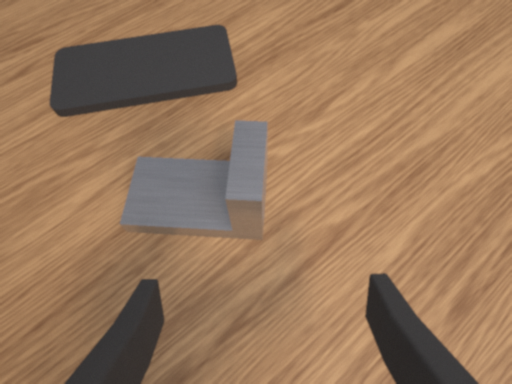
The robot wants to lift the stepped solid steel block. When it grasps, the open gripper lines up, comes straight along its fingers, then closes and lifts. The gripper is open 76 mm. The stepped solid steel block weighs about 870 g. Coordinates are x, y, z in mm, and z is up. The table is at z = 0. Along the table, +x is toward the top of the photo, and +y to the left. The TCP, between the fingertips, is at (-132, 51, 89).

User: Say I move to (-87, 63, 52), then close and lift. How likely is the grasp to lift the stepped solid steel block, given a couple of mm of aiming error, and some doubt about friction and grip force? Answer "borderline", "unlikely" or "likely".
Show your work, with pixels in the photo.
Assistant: Open fingertips: (168, 227) and (313, 223)
Their height above the table: 52 mm
Way in: clear.
Between the pads: nothing. They close 5 mm short of it.
Answer: unlikely

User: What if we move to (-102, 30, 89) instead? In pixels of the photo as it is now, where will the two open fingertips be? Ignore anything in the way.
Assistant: (222, 225) and (409, 220)
